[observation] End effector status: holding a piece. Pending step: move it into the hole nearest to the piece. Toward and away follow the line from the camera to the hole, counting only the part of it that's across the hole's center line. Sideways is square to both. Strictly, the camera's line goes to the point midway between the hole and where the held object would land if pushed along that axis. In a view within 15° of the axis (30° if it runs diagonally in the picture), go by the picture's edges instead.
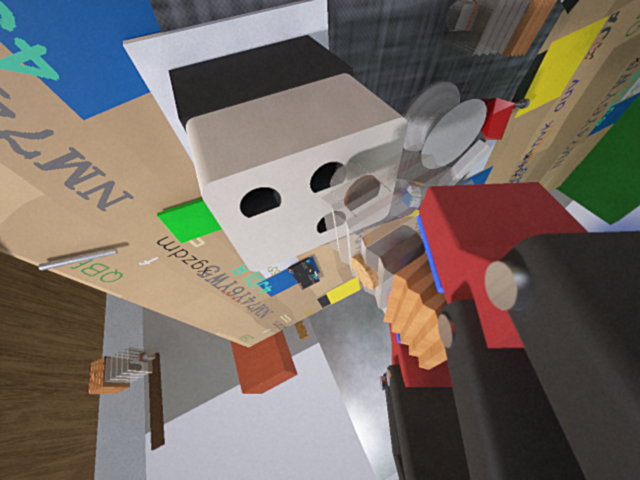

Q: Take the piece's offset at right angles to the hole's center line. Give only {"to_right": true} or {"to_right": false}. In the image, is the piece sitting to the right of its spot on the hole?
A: {"to_right": true}
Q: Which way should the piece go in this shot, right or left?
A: It should go left.
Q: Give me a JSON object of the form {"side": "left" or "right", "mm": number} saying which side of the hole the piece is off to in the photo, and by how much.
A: {"side": "right", "mm": 5.1}
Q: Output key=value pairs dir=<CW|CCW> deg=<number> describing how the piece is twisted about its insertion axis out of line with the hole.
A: dir=CCW deg=4
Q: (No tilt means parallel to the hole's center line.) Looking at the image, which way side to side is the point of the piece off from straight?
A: Left
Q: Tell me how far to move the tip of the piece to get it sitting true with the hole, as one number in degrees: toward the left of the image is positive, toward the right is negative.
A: -7°
